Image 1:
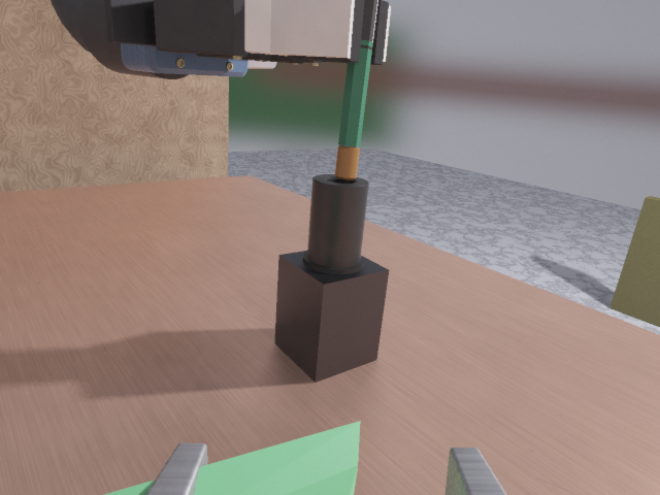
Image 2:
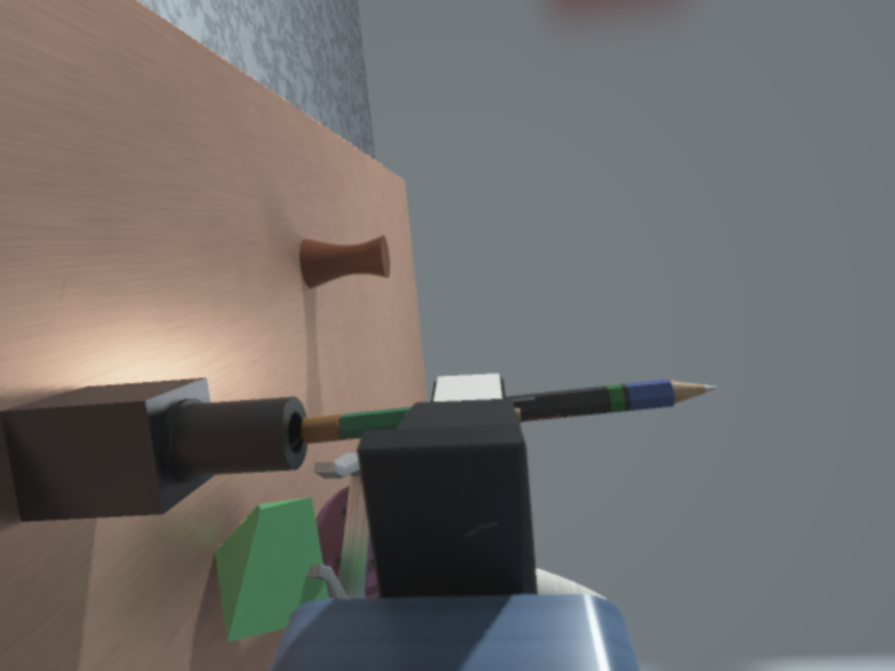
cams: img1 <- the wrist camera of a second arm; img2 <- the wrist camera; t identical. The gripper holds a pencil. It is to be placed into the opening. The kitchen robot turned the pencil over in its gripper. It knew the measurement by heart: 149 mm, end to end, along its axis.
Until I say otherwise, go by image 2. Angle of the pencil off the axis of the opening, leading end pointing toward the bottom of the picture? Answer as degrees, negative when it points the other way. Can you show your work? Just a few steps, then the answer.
Leading end at [304, 430]
50 mm back along its center line: [435, 417]
If it were straight, that would be at [436, 422]
The difference has a component of 5.1 px toward the top of the picture
At about 2.75 px/mm, that's 5.1 / 2.75 = 1.9 mm
Its tail end leans asin(1.9 / 50) = 2° that way, so its leading end points toward the bottom of the picture
So: 2
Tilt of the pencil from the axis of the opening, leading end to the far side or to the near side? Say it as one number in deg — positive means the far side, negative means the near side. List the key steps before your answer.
If it were straight, the pencil would be seen about 70° from end-on
It's seen about 68° from end-on
Its tail end leans 70 - 68 = 2° to the near side, so its leading end points to the far side
So: 2
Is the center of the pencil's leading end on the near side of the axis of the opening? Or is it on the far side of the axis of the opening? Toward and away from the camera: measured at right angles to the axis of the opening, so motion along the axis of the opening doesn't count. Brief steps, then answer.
Image 2: leading end at [304, 430], opening at [296, 432]
Image 1: leading end at [345, 178], opening at [340, 179]
Let g be the gap along the axis, d the offset away from image 2's camera, and s the offset downward in image 2
s ≈ -0.5 mm
In image 2 it looks 3.0 mm out along the axis: 0.93 g + 0.36 d = 3.0
In image 1 it looks 0.9 mm out along the axis: 0.98 g - 0.18 d - 0.07 s = 0.9
Solving: g = 1.6 mm, d = 4.1 mm
So: far side
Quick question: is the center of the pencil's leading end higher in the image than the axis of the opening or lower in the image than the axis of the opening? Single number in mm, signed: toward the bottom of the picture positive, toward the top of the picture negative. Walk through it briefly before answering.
Leading end at [304, 430], opening at [296, 432]
Gap along the axis ≈ 1.7 mm
Pushed straight in, it lands at [300, 431]
Its miss has a component of 1.3 px toward the top of the picture
Scale that way ≈ 2.72 px/mm
Offset = 1.3 / 2.72 = 0.5 mm
So: -0.5
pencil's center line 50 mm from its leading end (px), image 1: [358, 63]
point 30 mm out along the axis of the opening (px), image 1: [346, 114]
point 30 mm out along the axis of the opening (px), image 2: [376, 427]
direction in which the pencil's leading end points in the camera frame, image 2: [-0.99, 0.12, 0.10]
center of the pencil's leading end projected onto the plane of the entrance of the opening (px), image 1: [344, 181]
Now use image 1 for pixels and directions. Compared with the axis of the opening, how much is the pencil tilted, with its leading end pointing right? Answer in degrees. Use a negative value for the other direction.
-1
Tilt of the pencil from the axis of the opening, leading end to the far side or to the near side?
near side
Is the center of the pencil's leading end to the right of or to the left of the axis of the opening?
right
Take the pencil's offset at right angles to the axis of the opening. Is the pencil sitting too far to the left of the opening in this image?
No
